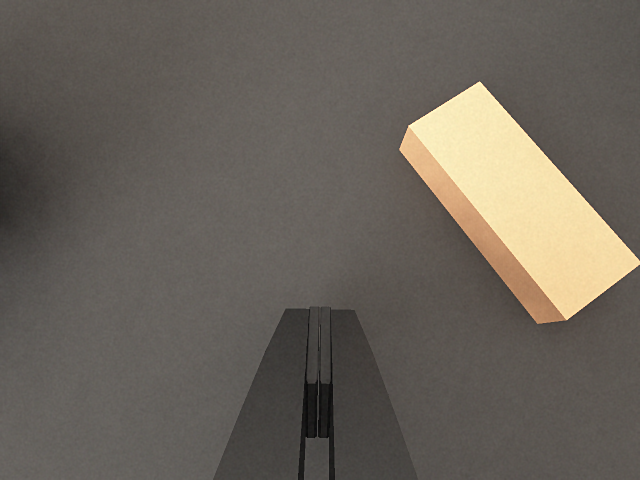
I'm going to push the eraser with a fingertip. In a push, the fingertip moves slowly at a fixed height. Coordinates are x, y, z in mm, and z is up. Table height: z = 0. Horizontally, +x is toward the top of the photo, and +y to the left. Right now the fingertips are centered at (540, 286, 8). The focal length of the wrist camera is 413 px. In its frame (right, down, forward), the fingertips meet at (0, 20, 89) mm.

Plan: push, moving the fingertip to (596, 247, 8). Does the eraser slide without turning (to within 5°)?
No
